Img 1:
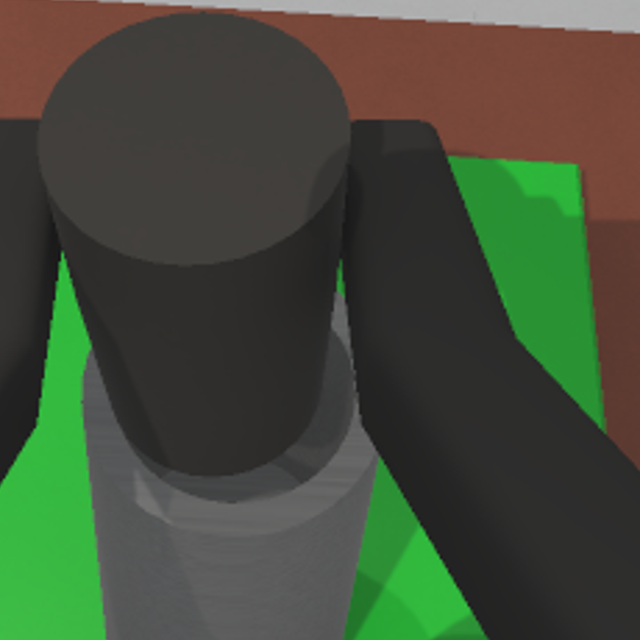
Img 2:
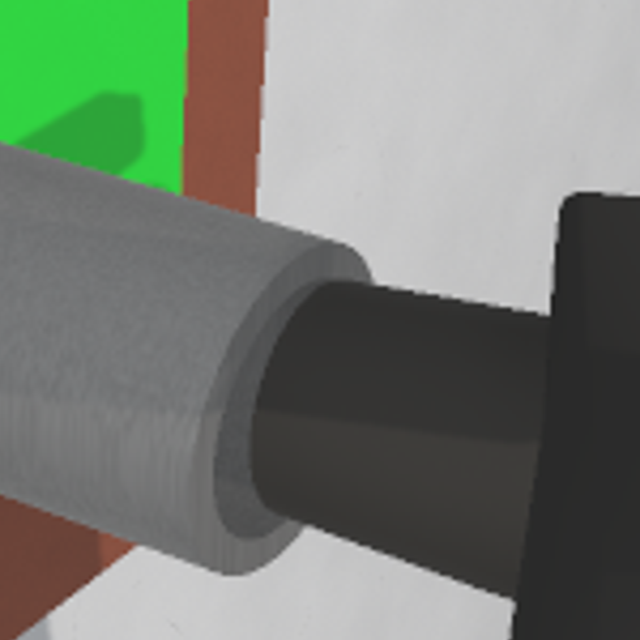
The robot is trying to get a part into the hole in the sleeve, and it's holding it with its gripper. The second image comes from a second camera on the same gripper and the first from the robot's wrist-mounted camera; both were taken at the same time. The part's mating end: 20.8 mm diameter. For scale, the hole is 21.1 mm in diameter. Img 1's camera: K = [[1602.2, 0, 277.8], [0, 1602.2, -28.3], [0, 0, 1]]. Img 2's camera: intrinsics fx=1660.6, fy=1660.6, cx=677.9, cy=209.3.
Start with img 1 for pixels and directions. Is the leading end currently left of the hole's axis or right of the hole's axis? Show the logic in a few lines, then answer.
Leading end at [215, 374], hole at [235, 387]
Gap along the axis ≈ 2.1 mm
Pushed straight in, it lands at [215, 386]
Its miss has a component of 20.2 px left
Scale that way ≈ 11.41 px/mm
Offset = 20.2 / 11.41 = 1.8 mm
So: Left
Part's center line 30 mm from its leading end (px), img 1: [198, 174]
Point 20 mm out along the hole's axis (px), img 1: [241, 265]
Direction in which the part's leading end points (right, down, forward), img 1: [0.01, 0.67, 0.74]
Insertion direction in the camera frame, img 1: [-0.04, 0.67, 0.74]
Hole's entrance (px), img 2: [292, 408]
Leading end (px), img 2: [317, 396]
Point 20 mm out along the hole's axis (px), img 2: [525, 485]
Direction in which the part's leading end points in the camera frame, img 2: [-0.94, -0.20, 0.28]
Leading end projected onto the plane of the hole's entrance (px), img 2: [293, 388]

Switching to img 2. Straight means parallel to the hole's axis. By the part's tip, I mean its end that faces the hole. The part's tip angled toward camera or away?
away

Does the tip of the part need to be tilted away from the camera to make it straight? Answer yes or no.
no
